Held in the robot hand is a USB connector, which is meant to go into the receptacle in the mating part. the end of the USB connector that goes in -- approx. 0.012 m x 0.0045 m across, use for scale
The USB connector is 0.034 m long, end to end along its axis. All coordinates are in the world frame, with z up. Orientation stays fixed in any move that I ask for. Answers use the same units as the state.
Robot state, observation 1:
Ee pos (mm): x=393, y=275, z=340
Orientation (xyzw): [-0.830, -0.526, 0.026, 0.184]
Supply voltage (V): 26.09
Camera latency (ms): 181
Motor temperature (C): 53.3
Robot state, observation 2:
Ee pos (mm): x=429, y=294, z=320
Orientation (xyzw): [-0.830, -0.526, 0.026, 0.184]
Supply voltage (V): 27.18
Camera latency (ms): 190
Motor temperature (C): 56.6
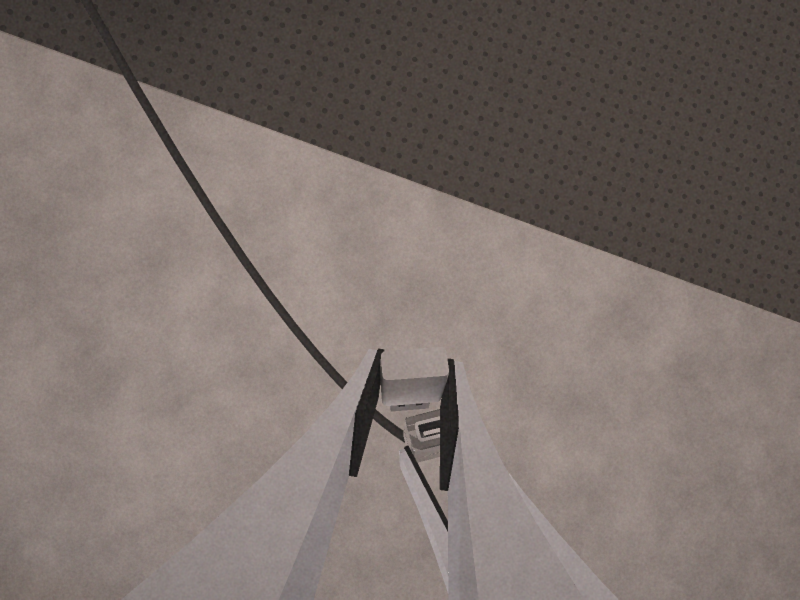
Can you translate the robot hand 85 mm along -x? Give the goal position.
x=344, y=294, z=320
